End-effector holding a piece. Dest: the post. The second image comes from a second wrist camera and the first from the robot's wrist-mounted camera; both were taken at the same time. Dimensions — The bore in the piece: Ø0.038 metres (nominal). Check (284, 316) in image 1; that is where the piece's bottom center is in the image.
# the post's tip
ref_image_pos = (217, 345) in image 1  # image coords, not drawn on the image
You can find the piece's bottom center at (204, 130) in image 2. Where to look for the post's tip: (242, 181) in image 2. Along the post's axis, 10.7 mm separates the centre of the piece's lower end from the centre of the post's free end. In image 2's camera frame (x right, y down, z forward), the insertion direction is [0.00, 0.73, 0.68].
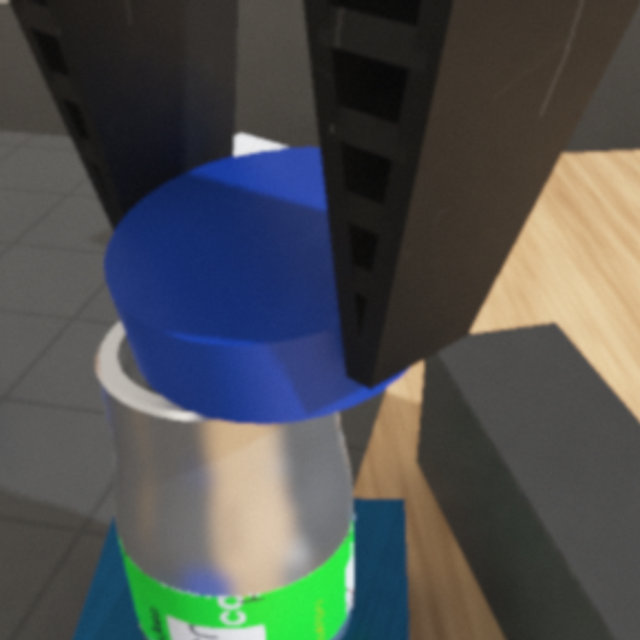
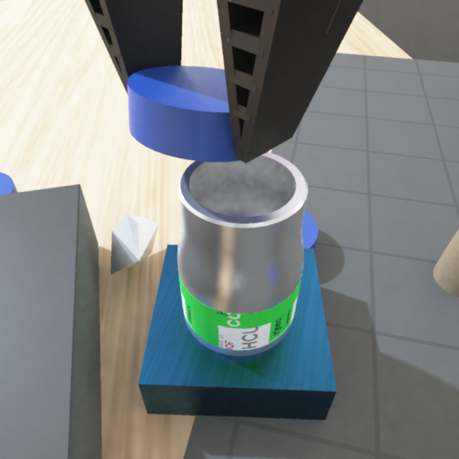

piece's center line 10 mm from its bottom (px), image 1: (272, 253)
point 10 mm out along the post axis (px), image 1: (211, 285)
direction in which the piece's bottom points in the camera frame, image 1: [0.10, 0.61, 0.78]
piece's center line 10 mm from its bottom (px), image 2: (206, 95)
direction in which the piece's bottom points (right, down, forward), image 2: [-0.10, 0.82, 0.56]
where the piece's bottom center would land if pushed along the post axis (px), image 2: (205, 161)
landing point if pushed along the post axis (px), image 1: (287, 382)
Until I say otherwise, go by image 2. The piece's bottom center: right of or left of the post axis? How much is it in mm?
left, 11.0 mm
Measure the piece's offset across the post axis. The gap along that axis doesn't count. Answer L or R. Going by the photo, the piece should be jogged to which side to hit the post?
R
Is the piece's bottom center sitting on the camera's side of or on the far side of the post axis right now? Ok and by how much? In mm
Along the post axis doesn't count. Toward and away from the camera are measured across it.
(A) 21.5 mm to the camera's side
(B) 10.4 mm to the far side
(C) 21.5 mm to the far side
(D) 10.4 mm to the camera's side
B
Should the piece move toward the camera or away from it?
toward
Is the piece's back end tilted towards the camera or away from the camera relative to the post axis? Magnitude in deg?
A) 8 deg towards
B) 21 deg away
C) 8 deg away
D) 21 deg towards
C
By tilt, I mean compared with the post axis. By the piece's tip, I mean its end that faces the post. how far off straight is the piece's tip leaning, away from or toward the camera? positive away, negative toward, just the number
-8°
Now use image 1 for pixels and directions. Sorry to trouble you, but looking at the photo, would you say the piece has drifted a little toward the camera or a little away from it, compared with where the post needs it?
toward
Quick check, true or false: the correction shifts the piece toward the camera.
False
